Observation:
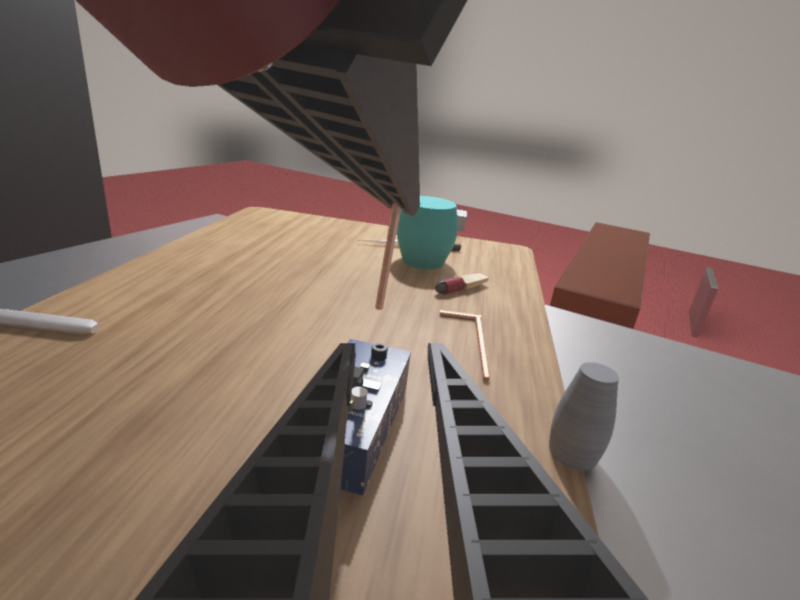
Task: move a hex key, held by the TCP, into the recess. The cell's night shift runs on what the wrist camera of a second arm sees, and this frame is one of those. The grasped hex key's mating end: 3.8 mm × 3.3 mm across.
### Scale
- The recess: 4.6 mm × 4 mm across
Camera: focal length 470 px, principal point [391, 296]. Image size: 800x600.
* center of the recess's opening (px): [379, 346]
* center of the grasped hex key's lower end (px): [378, 308]
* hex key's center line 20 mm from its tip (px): [386, 266]
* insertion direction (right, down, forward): [-0.09, 0.91, 0.41]
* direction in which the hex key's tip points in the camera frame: [-0.17, 0.90, 0.41]
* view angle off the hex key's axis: 64.0°
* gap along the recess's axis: 21.1 mm
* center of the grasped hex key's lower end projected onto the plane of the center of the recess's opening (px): [375, 349]
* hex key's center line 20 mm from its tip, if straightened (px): [382, 266]
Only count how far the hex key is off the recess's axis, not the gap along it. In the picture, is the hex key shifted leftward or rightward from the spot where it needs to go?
It's shifted leftward.
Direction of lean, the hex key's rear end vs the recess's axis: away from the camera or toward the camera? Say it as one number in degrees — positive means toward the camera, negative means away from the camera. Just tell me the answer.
+0.2
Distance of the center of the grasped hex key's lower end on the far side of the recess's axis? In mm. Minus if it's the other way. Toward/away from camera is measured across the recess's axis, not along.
-2.9
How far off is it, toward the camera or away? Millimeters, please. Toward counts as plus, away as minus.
+2.9 mm
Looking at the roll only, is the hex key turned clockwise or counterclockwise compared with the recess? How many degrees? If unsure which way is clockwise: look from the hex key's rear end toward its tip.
Hard to tell from this view: probably between 18.0° clockwise and 37.0° counterclockwise. I'd look again from closer, or from another side.
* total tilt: 4.2°
